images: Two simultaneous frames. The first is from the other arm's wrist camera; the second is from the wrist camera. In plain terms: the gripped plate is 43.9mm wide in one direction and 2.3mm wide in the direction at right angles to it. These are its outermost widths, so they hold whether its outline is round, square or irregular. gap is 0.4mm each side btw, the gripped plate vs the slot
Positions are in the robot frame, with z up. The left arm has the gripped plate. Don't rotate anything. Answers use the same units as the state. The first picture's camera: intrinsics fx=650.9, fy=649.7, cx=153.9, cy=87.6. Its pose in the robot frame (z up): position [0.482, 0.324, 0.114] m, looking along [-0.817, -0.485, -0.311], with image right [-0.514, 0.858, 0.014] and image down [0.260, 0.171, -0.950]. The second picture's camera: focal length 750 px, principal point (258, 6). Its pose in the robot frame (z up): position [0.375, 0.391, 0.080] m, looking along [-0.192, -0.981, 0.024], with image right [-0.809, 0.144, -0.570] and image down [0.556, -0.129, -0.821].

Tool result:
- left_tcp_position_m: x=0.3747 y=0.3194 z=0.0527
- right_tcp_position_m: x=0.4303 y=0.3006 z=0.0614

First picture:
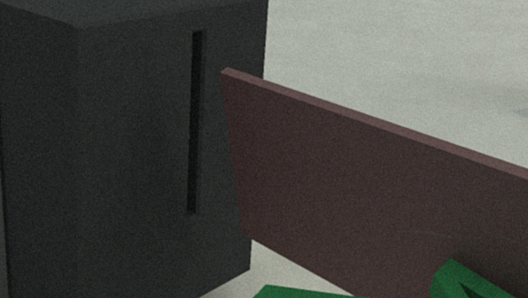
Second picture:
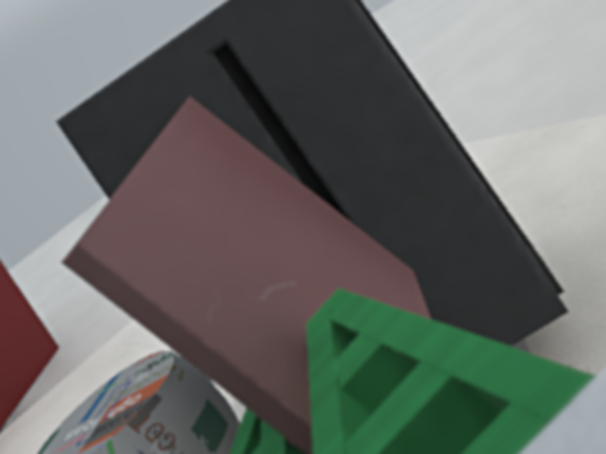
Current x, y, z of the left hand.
x=0.3747 y=0.3194 z=0.0527
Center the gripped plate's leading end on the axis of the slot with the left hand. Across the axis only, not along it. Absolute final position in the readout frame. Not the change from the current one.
x=0.3746 y=0.3194 z=0.0554
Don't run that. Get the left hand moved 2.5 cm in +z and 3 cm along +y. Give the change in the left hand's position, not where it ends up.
x=0.0000 y=0.0300 z=0.0250
